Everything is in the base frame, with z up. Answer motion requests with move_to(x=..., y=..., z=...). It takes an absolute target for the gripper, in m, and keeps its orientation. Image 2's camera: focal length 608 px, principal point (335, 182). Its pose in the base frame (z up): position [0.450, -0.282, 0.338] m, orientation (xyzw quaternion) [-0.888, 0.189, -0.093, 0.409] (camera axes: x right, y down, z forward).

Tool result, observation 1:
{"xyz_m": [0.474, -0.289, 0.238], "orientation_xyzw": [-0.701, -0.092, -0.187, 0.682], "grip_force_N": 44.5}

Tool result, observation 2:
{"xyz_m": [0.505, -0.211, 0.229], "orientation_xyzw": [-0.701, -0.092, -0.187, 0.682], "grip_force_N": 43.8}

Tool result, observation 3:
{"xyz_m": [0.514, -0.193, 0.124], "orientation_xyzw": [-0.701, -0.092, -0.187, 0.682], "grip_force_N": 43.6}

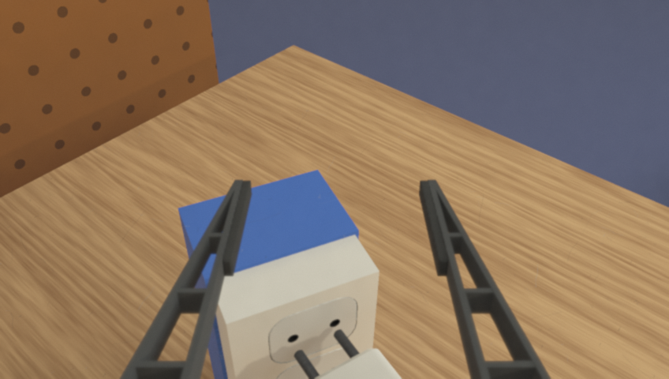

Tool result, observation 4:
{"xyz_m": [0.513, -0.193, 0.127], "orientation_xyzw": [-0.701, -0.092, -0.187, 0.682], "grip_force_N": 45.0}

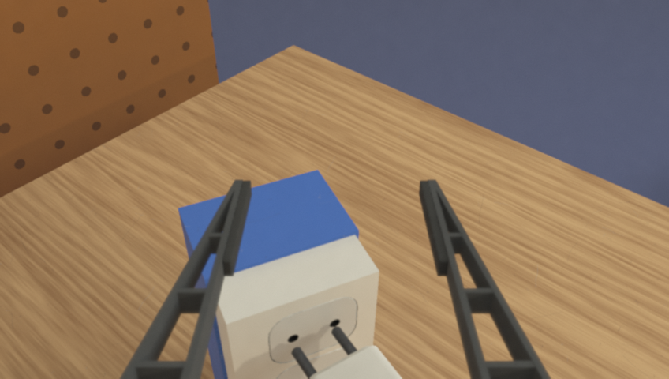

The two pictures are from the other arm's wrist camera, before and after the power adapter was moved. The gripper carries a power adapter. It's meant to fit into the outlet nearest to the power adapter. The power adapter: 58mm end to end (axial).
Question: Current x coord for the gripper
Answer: 0.513
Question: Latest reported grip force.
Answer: 45.0 N
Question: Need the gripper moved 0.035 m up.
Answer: move_to(x=0.513, y=-0.193, z=0.162)
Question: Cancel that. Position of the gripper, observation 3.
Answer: [0.514, -0.193, 0.124]
